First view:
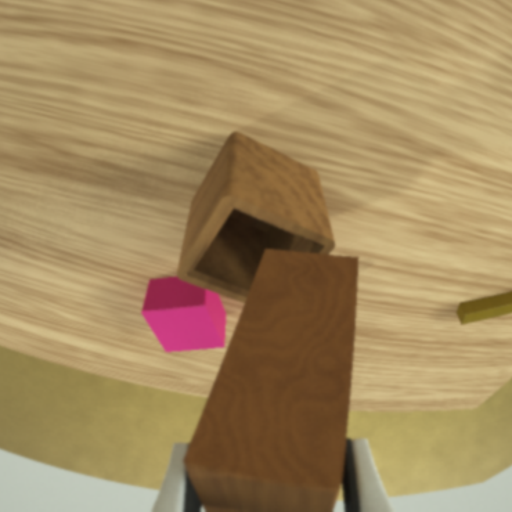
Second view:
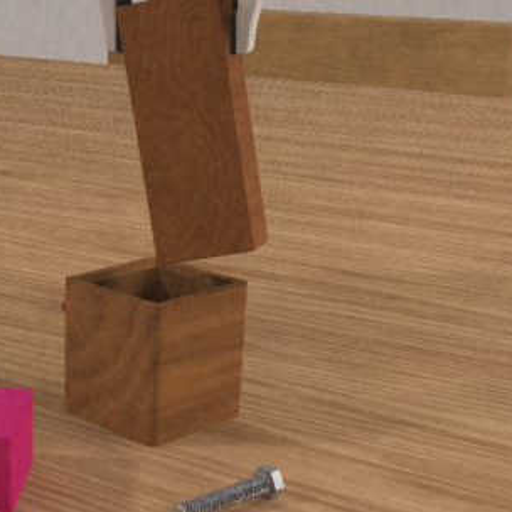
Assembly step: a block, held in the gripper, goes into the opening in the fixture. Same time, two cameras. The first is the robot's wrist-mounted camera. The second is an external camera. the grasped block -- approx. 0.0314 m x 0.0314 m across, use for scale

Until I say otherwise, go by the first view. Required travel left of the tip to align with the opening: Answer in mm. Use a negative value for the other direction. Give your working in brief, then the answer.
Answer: Tip at [310, 287], opening at [253, 261]
Gap along the axis ≈ 11.7 mm
Pushed straight in, it lands at [307, 265]
Its miss has a component of 53.2 px right
Scale that way ≈ 2.69 px/mm
Offset = 53.2 / 2.69 = 19.8 mm
So: 19.8
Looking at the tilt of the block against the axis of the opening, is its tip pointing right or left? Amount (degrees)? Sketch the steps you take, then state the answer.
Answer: Tip at [310, 287]
50 mm back along its center line: [286, 403]
If it were straight, that would be at [327, 416]
The difference has a component of 41.2 px left
At about 3.71 px/mm, that's 41.2 / 3.71 = 11.1 mm
Its rear end leans asin(11.1 / 50) = 13° that way, so its tip points right
So: right, 13°
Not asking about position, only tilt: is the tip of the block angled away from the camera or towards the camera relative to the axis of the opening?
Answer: away
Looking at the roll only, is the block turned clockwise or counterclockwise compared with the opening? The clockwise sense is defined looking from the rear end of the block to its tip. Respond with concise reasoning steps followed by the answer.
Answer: Across its tip, its midline runs from [268, 283] to [352, 291]
Matched to the opening, that would run from [274, 266] to [344, 307]
So it's rolled about 32° counterclockwise
So: counterclockwise
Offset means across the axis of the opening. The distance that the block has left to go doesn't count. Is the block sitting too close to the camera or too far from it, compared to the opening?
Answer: Too far
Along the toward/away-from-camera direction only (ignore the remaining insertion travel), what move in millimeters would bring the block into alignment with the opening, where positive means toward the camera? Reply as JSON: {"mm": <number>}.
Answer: {"mm": 3.9}
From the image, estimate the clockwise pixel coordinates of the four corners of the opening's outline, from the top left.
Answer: [233, 211], [317, 247], [270, 302], [192, 273]
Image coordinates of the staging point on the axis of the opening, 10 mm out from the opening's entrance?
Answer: [253, 281]
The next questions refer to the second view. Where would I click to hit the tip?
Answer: [214, 253]
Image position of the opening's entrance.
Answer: [156, 280]
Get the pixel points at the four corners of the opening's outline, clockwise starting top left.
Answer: [84, 278], [155, 261], [228, 281], [156, 300]
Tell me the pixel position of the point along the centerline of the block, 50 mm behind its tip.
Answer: [190, 98]
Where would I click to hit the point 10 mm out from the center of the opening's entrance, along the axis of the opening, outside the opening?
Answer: [157, 251]
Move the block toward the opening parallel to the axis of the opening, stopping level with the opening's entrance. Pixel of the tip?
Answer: [212, 287]
